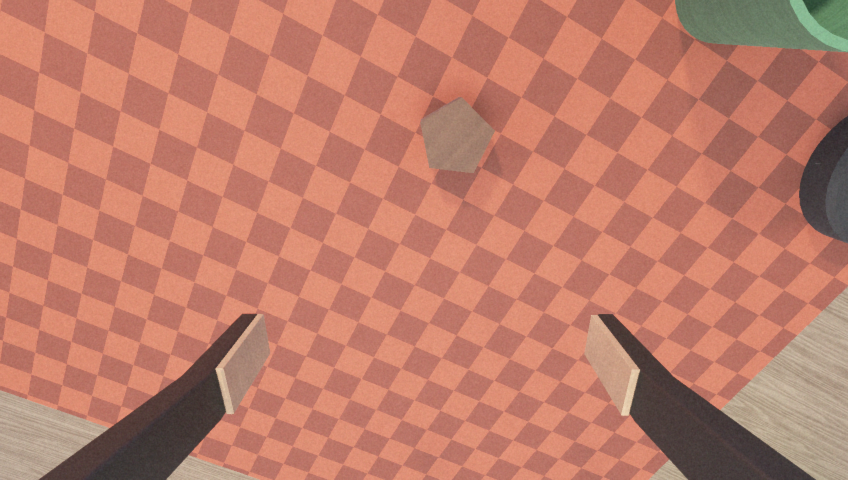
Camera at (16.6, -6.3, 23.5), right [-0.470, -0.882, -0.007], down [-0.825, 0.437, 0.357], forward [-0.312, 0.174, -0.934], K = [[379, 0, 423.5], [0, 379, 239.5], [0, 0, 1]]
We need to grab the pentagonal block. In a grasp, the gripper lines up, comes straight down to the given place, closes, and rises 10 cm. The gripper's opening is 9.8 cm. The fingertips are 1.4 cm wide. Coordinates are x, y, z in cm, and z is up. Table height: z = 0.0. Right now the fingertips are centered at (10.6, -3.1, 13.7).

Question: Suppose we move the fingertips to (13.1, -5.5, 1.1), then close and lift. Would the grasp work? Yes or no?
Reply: Yes

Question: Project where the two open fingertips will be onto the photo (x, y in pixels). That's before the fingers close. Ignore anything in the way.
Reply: (358, 159) and (526, 159)

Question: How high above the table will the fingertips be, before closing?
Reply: 1.1 cm

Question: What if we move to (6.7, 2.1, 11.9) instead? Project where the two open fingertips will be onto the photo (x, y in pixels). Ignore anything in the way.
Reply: (235, 430) and (476, 430)

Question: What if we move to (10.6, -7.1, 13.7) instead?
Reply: (377, 280) and (717, 280)

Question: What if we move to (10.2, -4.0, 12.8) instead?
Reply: (306, 316) and (605, 317)

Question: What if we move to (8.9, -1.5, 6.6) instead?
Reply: (315, 287) and (511, 288)
